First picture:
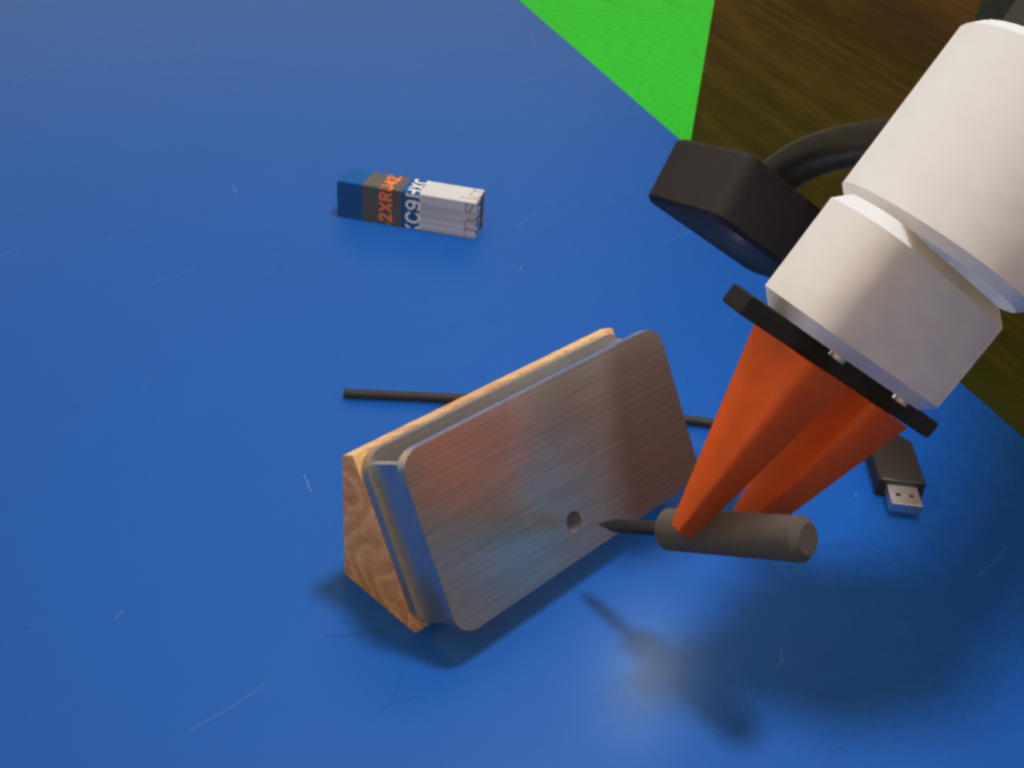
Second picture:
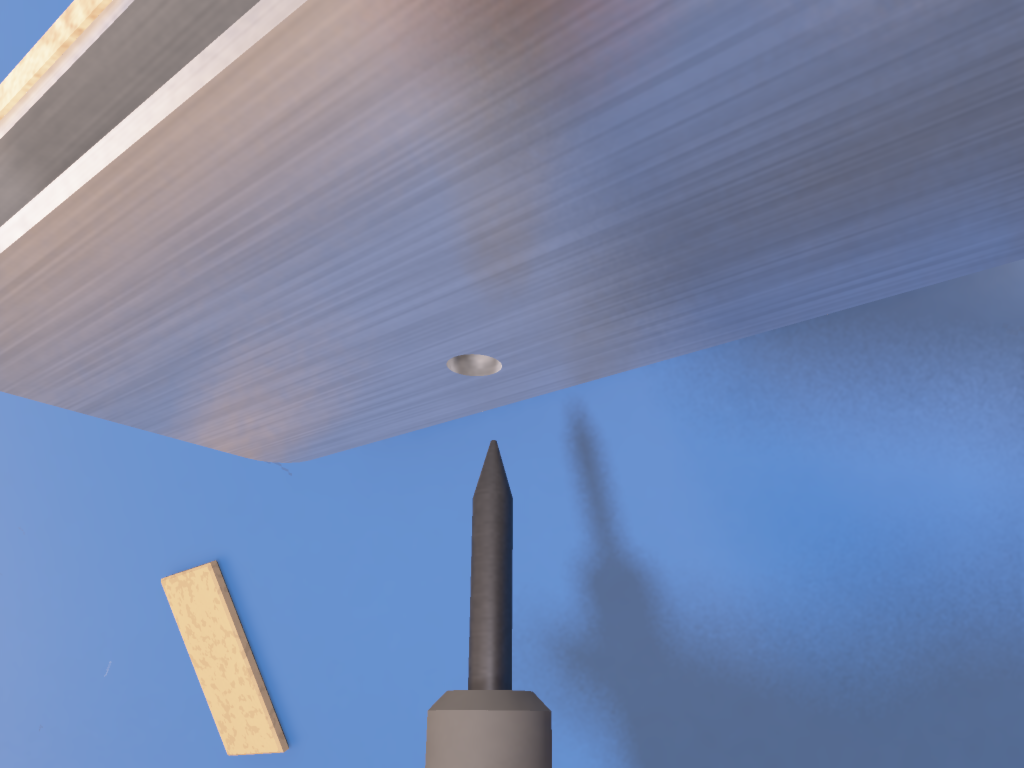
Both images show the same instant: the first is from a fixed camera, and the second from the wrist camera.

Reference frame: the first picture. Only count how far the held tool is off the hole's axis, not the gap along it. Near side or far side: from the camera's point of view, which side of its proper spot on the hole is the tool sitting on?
Far side

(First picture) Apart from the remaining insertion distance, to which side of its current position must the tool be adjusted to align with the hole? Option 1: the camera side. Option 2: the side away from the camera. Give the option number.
1

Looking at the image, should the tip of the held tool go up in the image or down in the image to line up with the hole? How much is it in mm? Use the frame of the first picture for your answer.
up, 0.5 mm

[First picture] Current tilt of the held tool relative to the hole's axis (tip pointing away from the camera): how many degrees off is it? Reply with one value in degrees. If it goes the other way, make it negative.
-1

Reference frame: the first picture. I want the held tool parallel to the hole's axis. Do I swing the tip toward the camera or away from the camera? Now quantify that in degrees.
away, 1 degree
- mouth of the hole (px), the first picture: [573, 521]
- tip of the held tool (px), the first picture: [599, 524]
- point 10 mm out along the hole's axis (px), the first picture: [594, 522]
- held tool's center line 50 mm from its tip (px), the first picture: [717, 532]
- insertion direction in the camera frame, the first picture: [-0.65, 0.05, 0.76]
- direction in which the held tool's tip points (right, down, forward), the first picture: [-0.66, 0.04, 0.75]
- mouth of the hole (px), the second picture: [474, 365]
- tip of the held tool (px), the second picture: [493, 440]
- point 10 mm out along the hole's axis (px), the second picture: [471, 440]
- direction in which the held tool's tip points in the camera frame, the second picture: [0.01, -0.93, 0.37]
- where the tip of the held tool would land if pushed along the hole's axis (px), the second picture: [495, 365]
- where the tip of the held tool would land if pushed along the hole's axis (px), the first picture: [579, 522]

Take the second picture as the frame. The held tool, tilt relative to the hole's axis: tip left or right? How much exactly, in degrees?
left, 1 degree
